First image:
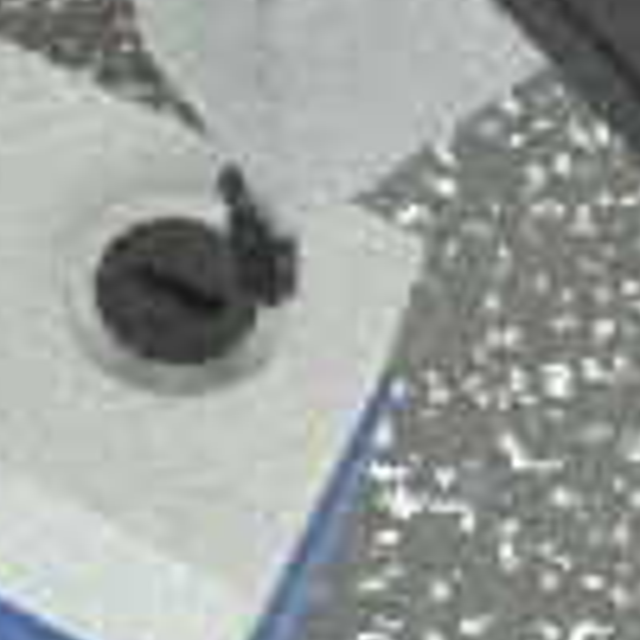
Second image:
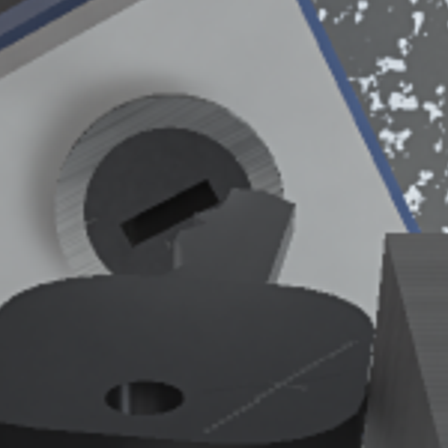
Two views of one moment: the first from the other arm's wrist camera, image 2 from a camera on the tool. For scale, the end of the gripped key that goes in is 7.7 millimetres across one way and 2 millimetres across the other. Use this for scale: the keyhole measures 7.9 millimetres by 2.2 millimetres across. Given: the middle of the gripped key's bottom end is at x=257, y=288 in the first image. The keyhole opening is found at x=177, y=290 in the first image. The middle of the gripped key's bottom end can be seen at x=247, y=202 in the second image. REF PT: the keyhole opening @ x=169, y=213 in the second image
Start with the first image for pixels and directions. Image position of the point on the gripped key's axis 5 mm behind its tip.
x=256, y=251
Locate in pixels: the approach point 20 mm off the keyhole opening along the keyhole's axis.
x=201, y=164
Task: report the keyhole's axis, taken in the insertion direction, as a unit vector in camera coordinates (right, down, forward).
[-0.03, 0.57, 0.82]
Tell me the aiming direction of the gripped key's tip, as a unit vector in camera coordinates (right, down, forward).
[0.10, 0.66, 0.75]
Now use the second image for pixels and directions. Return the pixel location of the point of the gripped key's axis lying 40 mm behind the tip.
x=136, y=442
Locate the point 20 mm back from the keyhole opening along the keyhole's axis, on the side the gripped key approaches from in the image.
x=162, y=292
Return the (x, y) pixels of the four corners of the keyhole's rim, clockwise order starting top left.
x=119, y=223, x=207, y=178, x=219, y=202, x=132, y=247
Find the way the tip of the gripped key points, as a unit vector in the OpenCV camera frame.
[0.21, -0.43, 0.88]
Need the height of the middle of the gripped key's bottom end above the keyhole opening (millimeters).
7 mm
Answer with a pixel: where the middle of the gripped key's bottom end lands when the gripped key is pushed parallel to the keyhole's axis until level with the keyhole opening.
x=244, y=179
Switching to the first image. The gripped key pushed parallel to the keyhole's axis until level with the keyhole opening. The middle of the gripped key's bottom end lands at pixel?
x=247, y=329
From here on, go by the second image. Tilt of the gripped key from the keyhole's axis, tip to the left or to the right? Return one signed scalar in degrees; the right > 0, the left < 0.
9.4
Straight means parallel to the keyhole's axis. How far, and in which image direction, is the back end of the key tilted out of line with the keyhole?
9.4° to the left
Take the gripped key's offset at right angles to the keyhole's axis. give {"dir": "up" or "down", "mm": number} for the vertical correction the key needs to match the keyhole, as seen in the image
{"dir": "down", "mm": 3}
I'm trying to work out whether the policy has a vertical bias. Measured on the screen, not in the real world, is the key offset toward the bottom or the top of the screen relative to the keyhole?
Top
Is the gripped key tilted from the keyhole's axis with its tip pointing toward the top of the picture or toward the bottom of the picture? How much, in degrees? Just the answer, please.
Up, 2.6°
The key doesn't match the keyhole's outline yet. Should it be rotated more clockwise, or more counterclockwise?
It should be rotated more counterclockwise.
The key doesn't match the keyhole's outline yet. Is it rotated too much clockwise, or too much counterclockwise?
It's rotated too much clockwise.
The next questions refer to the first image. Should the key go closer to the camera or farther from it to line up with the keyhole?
Farther
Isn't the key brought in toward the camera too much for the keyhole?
Yes
